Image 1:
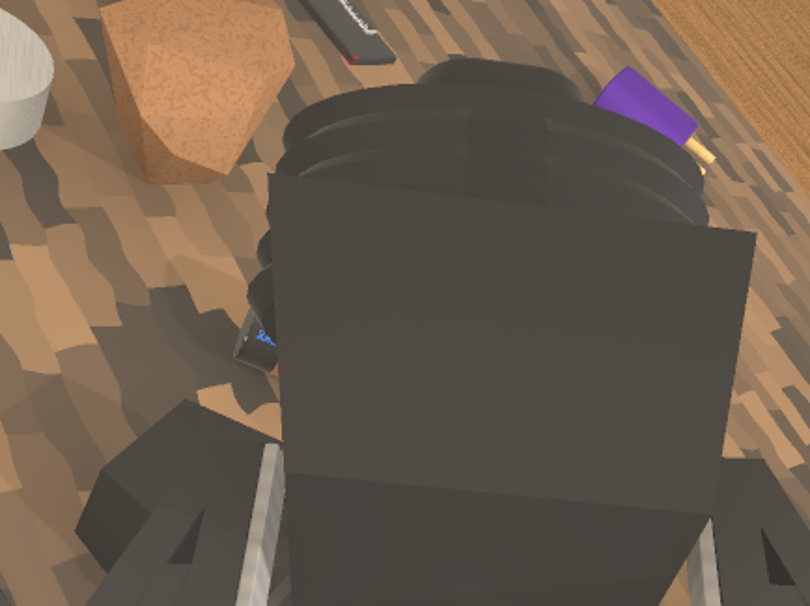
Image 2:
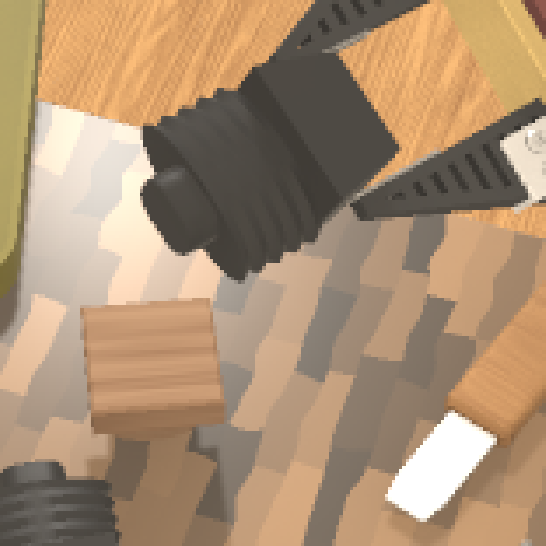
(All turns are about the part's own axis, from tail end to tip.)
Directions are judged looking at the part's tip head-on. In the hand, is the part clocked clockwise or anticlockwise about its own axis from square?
Anticlockwise
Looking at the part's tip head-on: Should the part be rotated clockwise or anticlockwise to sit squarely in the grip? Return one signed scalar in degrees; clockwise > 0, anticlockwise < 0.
6
